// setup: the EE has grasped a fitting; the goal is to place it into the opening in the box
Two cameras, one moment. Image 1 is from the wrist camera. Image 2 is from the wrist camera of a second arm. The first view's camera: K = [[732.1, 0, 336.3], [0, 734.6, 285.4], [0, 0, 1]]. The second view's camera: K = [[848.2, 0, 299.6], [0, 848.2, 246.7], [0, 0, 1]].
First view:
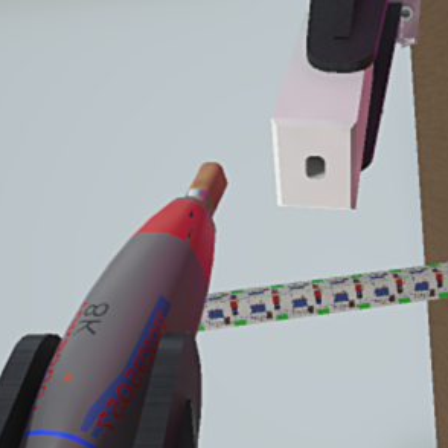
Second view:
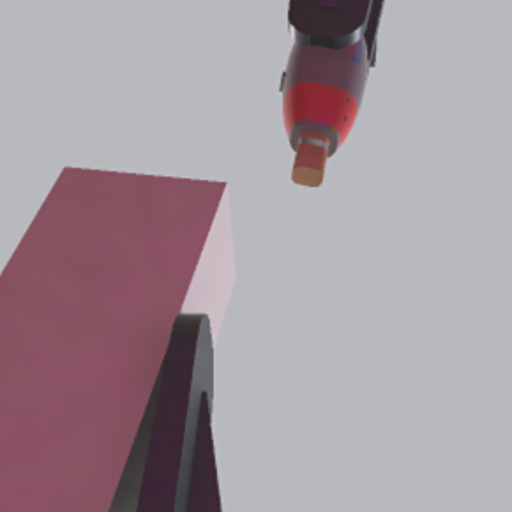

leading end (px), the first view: (214, 174)
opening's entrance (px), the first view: (315, 167)
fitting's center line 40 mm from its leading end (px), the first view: (100, 405)
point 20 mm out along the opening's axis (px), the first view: (300, 238)
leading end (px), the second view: (307, 177)
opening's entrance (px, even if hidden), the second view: (157, 218)
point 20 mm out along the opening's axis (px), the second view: (200, 119)
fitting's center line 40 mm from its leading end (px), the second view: (329, 53)
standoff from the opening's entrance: 23.8 mm
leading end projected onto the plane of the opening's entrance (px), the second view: (276, 297)
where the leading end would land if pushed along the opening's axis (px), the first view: (246, 94)
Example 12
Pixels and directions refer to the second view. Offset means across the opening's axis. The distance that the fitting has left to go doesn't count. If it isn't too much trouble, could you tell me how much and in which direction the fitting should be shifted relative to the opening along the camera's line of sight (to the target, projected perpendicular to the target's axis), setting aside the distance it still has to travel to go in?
6.5 mm toward the camera
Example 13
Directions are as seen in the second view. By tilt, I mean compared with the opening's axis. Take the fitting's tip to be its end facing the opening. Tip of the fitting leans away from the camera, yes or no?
No
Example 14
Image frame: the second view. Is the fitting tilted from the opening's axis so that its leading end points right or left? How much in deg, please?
right, 2 deg
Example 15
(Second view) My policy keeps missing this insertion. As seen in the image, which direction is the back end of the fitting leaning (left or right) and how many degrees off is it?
Left, 2 degrees
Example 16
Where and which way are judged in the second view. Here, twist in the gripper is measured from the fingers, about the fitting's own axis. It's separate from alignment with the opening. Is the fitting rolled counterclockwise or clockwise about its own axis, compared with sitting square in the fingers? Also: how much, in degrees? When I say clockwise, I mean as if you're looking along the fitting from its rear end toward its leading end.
counterclockwise, 10 deg
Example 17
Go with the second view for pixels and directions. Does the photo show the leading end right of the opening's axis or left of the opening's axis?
right
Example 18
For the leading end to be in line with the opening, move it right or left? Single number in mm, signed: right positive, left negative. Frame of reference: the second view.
-16.4
